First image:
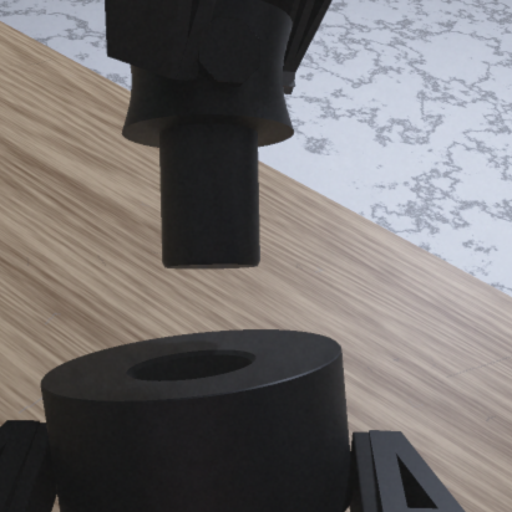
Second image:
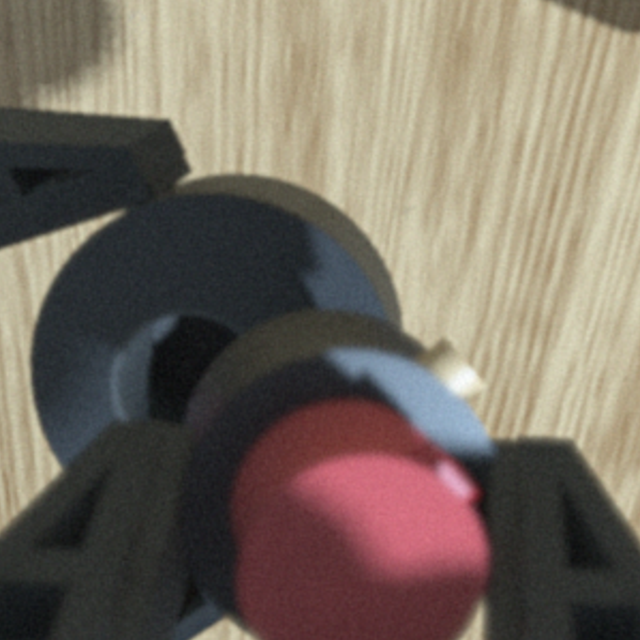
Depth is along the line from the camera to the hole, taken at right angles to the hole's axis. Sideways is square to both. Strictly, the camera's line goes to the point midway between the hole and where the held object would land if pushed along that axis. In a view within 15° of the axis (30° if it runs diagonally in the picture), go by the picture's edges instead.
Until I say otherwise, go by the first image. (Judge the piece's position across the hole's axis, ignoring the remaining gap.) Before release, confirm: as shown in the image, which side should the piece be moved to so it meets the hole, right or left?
Left
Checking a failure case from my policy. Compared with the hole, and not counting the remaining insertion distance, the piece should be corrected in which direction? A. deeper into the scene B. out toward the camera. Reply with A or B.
B
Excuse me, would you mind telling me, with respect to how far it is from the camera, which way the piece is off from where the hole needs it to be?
Too far from the camera
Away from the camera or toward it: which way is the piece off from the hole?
away
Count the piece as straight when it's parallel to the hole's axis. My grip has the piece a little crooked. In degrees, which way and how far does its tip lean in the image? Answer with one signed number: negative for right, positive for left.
5°
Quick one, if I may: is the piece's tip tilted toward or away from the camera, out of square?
Toward
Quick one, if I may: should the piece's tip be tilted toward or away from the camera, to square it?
Away
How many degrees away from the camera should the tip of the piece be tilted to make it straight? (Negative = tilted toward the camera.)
8°
